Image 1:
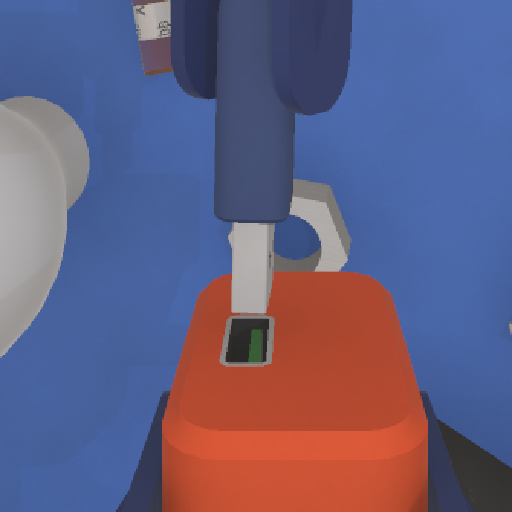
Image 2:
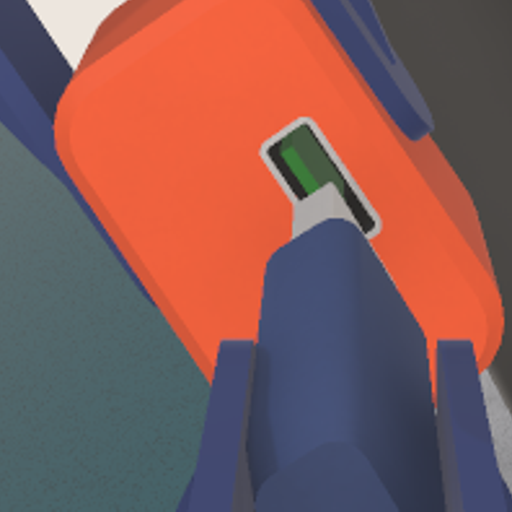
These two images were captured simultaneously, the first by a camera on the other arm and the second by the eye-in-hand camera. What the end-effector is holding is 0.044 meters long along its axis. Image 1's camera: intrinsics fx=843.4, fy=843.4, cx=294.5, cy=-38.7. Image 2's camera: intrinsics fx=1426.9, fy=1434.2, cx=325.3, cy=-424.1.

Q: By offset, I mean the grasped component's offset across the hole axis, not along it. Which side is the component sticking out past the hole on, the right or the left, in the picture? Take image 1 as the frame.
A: right

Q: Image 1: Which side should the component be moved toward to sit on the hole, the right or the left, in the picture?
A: left

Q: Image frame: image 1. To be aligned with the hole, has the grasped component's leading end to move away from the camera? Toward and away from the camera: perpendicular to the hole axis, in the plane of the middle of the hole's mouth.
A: No

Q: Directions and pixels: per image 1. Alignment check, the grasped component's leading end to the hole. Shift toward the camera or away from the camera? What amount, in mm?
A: Toward, 5 mm

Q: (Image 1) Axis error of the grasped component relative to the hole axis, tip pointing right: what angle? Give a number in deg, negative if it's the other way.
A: -1

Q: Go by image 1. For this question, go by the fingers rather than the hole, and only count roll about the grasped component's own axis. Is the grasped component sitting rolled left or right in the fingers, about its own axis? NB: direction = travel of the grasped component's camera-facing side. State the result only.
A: Right

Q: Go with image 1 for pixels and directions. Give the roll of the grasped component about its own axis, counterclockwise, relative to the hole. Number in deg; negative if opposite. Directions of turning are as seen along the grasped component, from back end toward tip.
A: -2

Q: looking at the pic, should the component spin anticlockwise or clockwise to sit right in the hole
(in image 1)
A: anticlockwise

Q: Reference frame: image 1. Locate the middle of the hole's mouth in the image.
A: (248,339)

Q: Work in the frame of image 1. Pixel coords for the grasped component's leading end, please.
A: (253,295)

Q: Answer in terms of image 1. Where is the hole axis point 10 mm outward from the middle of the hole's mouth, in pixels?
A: (248,261)

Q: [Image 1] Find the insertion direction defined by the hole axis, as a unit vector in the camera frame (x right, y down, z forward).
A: [0.00, 1.00, 0.01]

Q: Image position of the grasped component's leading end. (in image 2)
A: (345,245)

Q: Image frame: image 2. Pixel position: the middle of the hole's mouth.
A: (320,187)

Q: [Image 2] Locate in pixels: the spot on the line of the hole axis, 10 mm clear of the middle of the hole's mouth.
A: (321,231)

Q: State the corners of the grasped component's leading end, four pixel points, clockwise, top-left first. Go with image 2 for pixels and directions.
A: (292,204), (332,180), (397,286), (358,311)

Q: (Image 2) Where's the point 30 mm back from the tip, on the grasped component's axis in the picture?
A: (346,424)

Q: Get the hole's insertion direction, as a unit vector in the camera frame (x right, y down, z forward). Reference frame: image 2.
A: [-0.01, 0.03, 1.00]

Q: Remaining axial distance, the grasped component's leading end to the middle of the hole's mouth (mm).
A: 4 mm

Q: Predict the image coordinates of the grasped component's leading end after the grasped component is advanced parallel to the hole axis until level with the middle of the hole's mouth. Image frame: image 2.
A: (344,229)

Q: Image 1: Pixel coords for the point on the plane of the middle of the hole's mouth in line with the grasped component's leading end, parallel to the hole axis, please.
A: (253,323)

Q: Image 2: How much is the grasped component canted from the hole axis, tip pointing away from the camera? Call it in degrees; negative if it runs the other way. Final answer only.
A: 0

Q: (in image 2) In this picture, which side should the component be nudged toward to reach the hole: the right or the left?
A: It should be nudged toward the left.

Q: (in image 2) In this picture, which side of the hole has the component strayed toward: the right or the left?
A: It has strayed toward the right.

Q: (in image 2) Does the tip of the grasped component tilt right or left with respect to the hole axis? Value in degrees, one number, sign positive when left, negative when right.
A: -1
